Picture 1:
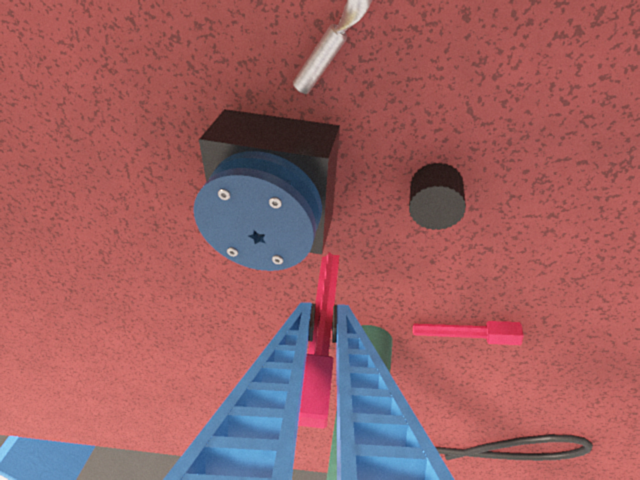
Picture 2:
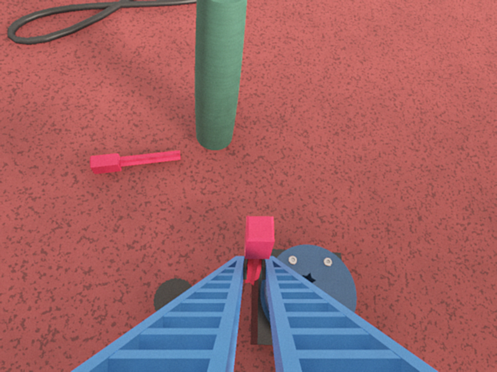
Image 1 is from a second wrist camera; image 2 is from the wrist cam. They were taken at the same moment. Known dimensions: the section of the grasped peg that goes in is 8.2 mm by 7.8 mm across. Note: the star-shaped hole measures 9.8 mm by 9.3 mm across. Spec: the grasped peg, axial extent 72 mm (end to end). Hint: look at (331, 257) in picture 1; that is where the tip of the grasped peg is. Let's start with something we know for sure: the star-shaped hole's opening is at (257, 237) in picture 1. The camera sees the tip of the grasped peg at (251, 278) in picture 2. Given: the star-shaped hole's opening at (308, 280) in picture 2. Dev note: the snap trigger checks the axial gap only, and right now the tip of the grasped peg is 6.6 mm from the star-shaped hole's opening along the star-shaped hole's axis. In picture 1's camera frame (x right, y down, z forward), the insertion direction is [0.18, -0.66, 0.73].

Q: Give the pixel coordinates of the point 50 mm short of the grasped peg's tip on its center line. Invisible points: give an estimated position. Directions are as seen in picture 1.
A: (318, 360)
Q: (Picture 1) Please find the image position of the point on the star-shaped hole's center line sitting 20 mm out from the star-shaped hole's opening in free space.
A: (243, 267)
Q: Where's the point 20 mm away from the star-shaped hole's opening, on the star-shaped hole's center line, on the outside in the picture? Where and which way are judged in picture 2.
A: (318, 273)
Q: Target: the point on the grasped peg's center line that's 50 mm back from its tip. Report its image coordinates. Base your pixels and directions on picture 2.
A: (256, 247)
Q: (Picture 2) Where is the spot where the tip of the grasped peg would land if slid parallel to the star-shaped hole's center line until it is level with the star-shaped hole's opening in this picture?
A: (249, 280)
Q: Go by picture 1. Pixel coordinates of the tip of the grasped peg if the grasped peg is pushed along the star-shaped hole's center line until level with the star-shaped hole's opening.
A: (334, 247)
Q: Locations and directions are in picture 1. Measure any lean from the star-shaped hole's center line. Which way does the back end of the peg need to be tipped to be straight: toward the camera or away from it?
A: The back end needs to be tipped toward the camera.
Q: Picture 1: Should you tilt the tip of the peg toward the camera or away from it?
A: away
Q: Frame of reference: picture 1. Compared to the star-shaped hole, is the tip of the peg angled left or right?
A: Left.
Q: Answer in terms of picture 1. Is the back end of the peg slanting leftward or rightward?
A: It slants rightward.
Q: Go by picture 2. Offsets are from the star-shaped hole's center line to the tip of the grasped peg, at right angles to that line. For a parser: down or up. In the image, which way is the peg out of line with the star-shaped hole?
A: down
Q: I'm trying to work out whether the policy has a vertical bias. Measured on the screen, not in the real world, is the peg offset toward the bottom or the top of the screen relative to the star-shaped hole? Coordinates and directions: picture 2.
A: Bottom
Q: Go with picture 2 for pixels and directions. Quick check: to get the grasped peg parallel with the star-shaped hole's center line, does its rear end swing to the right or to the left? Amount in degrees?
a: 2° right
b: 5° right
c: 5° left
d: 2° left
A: b
